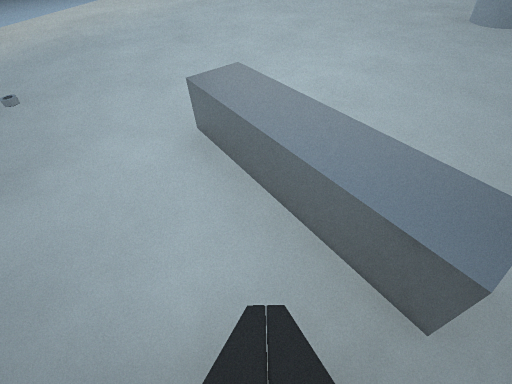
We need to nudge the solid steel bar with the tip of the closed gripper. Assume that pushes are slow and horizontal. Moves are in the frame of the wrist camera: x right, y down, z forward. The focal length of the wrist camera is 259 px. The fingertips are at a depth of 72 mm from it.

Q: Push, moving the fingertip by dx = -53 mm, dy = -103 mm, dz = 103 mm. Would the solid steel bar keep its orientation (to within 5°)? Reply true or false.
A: true

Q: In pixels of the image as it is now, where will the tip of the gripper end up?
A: [181, 97]
